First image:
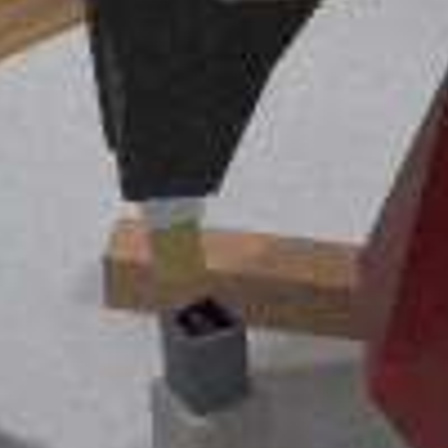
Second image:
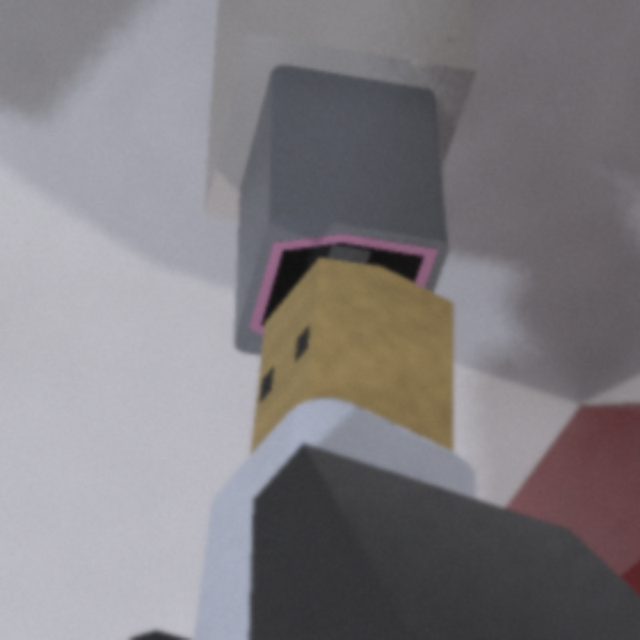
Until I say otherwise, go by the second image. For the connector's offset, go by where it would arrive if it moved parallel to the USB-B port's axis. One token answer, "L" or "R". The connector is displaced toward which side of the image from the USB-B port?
R
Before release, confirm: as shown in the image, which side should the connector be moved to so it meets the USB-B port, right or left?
Left
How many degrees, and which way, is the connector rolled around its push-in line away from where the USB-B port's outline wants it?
18.1° clockwise.
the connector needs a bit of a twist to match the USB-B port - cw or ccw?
ccw
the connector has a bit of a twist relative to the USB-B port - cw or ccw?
cw
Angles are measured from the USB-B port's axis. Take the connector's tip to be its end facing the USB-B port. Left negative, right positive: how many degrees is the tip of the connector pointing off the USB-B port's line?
3.6°
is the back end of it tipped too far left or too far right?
left
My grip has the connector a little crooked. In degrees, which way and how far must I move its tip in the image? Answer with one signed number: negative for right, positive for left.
3.6°
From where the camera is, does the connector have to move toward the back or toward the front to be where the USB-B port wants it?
back
